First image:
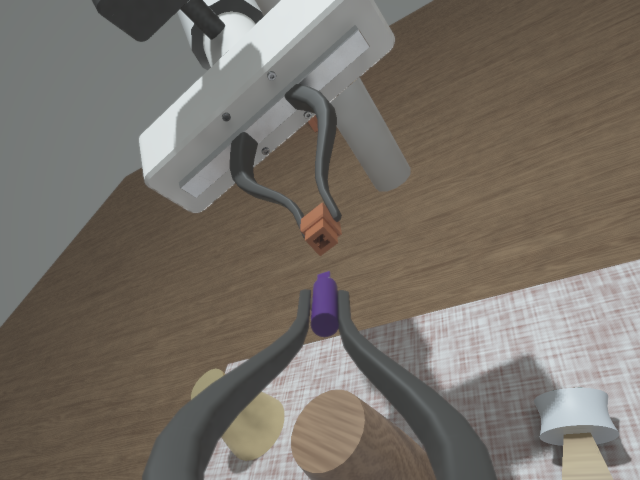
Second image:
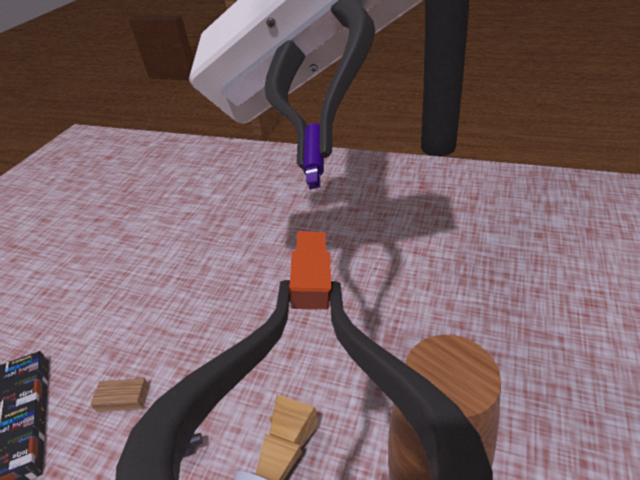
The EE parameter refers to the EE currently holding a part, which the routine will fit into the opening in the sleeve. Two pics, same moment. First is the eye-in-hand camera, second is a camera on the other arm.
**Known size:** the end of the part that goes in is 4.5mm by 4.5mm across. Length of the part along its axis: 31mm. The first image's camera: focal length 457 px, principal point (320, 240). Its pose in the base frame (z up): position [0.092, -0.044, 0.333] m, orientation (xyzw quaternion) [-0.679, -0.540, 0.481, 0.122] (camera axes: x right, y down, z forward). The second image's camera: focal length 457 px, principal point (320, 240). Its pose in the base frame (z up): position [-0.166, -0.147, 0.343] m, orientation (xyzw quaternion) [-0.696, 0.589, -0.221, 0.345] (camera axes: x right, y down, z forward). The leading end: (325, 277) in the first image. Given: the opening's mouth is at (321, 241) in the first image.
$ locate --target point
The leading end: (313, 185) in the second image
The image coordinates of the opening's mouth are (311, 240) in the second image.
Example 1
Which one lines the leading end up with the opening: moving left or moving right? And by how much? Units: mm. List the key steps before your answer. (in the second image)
Leading end at (313, 185), opening at (311, 240)
Gap along the axis ≈ 28.1 mm
Pushed straight in, it lands at (311, 243)
Its miss has a component of 0.6 px right
Scale that way ≈ 2.88 px/mm
Offset = 0.6 / 2.88 = 0.2 mm
=> left, 0.2 mm
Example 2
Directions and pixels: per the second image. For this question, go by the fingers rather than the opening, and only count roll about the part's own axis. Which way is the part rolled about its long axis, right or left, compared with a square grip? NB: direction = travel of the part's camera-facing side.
right
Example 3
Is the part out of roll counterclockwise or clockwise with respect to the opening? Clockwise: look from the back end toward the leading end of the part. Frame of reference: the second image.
clockwise
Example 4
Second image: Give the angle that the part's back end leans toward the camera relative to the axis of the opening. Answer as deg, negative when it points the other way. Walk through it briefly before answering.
Leading end at (313, 185)
30 mm back along its center line: (314, 132)
If it were straight, that would be at (314, 135)
The difference has a component of 3.2 px toward the camera
At about 1.88 px/mm, that's 3.2 / 1.88 = 1.7 mm
Its back end leans asin(1.7 / 30) = 3° that way, so its leading end points away from the camera
=> 3
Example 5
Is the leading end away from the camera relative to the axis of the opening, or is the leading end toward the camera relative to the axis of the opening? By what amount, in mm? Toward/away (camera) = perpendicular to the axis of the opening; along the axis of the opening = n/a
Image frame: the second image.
away, 1.5 mm
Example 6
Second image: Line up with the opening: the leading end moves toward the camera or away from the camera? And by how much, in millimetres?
toward, 1.5 mm
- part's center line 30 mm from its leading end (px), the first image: (324, 323)
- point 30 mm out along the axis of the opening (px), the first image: (323, 277)
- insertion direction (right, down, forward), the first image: [-0.02, -0.41, 0.91]
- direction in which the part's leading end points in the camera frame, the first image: [0.02, -0.37, 0.93]
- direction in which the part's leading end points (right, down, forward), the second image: [-0.01, 0.82, -0.57]
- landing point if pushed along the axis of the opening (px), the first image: (323, 244)
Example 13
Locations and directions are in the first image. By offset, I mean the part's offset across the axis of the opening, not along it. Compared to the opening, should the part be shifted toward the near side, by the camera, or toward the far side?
Toward the near side, 1.3 mm.
